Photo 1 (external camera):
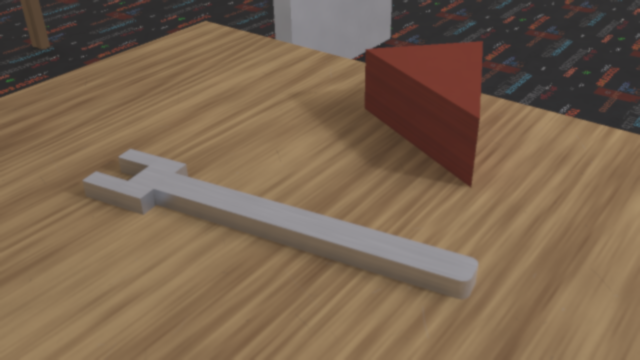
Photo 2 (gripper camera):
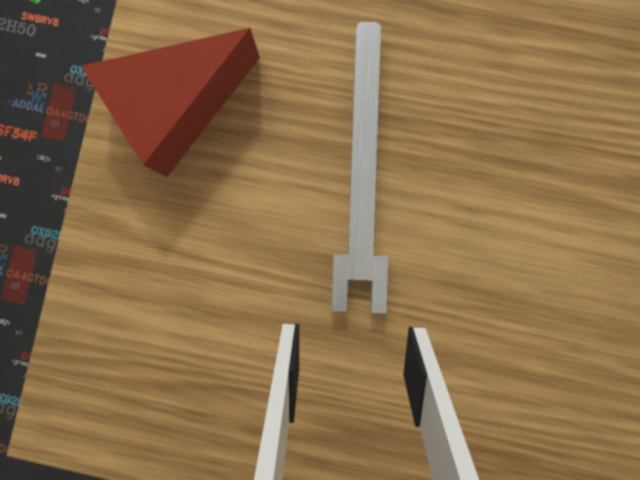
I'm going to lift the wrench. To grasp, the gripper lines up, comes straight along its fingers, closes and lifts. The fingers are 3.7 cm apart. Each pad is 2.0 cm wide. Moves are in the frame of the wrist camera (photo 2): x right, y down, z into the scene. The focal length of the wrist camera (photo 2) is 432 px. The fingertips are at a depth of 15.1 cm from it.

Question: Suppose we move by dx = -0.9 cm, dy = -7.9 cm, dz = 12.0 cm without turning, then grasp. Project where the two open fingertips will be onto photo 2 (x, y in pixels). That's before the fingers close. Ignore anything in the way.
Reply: [293, 173] and [352, 174]

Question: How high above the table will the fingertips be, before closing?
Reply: 0.7 cm

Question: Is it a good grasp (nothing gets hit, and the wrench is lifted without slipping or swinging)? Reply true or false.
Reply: false

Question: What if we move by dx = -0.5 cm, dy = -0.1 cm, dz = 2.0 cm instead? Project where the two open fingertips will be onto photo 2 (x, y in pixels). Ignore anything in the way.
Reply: [290, 331] and [384, 334]

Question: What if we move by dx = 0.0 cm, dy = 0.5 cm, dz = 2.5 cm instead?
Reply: [302, 345] and [393, 348]
